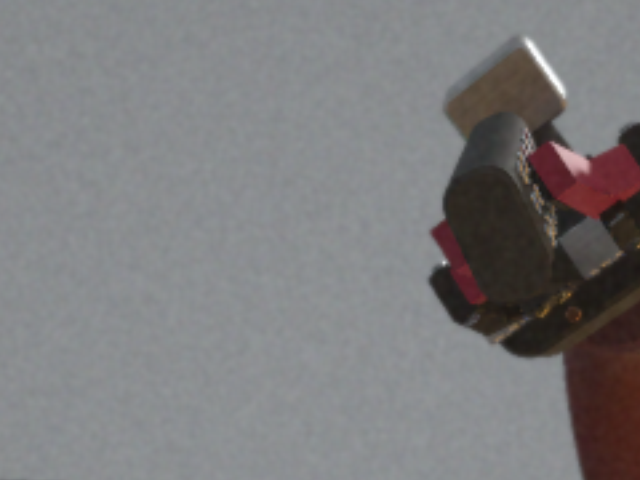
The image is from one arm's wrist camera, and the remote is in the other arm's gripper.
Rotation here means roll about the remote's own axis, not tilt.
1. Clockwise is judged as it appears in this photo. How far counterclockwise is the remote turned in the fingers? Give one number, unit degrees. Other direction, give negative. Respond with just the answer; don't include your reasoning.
-11
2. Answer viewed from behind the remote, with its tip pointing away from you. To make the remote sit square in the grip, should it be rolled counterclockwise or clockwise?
clockwise
